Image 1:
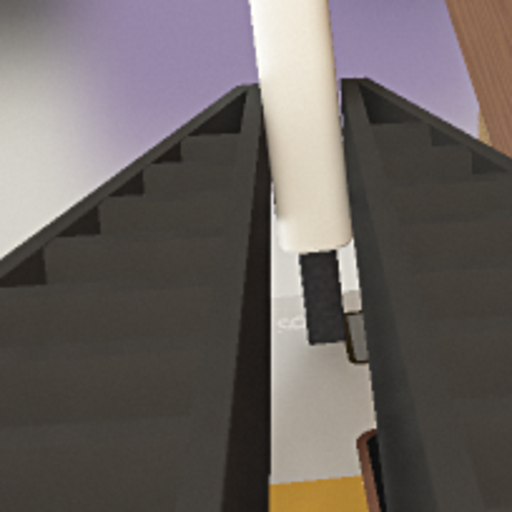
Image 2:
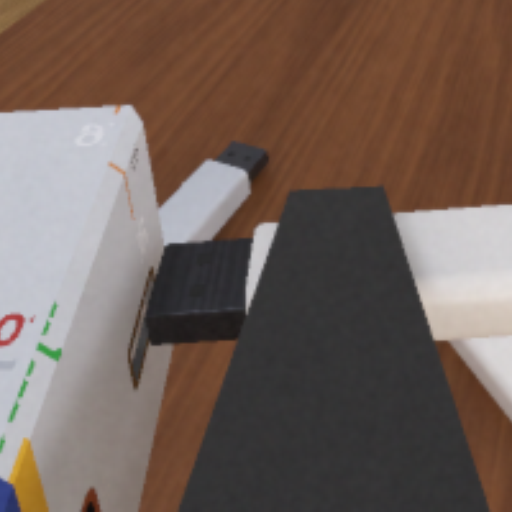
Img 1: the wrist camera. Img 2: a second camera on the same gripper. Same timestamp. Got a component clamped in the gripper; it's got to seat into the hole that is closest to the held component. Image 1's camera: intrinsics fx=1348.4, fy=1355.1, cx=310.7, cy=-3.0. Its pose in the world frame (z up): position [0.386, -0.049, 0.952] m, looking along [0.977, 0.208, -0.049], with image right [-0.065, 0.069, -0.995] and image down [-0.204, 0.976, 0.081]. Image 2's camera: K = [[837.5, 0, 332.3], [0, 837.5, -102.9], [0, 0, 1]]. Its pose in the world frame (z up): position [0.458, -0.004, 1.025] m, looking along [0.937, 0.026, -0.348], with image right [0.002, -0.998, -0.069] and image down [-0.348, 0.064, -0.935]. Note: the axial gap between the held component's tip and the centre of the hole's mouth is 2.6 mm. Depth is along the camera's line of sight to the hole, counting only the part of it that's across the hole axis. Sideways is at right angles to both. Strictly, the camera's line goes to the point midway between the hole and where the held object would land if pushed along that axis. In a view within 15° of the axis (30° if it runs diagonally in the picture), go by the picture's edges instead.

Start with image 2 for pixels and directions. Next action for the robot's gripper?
Swing the component's tail end 2.1° farther from the camera, pivoting on its tip. Twist it 2.4° counterclockwise, as seen from its tail end. Shift the component 3.6 mm down in the image and 4.0 mm farther from the camera. Then guide it straight in.
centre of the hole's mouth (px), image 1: (371, 335)
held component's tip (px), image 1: (326, 321)
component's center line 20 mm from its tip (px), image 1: (308, 164)
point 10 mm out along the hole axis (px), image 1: (366, 258)
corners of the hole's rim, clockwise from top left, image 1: (346, 315), (385, 311), (397, 357), (356, 361)
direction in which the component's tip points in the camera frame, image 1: [0.11, 0.97, 0.22]
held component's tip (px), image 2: (157, 292)
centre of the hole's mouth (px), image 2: (143, 325)
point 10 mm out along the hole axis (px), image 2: (223, 321)
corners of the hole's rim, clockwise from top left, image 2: (151, 272), (156, 300), (135, 384), (129, 353)
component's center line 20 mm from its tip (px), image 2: (320, 280)
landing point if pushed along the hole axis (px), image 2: (137, 293)
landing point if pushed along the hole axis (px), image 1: (327, 340)
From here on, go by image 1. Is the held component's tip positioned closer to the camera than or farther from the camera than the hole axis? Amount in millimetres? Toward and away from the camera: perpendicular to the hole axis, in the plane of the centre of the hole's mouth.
0.5 mm closer
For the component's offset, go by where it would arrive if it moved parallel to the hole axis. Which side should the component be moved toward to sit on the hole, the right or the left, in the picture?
right
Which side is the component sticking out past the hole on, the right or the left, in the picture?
left
